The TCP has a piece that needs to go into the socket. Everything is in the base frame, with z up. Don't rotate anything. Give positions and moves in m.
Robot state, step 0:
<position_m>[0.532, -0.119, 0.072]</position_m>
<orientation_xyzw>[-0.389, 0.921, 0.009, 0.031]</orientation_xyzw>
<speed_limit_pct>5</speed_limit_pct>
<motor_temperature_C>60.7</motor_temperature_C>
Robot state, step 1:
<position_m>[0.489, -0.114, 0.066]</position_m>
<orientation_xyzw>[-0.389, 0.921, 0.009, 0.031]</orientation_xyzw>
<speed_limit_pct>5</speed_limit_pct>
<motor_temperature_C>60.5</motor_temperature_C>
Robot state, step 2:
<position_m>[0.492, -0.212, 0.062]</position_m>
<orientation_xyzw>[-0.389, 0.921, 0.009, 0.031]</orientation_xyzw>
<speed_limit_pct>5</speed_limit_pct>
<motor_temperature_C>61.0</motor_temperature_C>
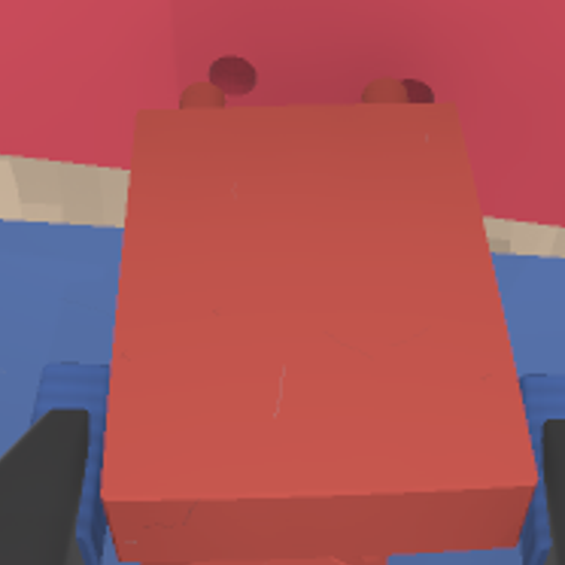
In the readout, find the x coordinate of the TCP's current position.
0.492 m
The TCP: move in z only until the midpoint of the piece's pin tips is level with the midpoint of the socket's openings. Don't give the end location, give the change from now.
[0.000, 0.000, -0.003]
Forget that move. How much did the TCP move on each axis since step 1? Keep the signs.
[0.003, -0.098, -0.004]
